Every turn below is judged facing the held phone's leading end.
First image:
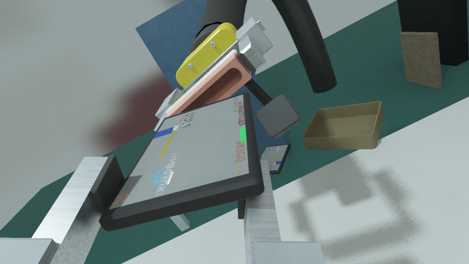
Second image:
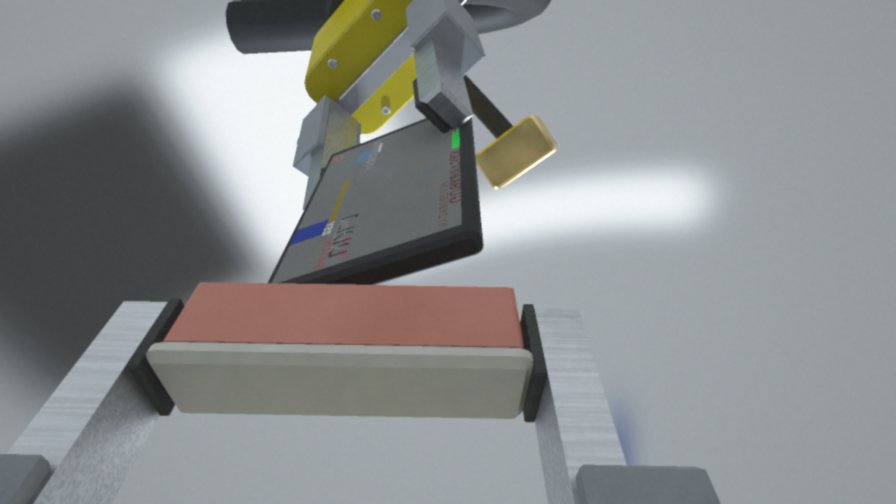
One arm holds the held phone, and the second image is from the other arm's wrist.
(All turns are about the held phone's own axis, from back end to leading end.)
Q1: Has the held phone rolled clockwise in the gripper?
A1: Yes
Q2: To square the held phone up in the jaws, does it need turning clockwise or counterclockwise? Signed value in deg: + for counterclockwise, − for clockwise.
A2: 21
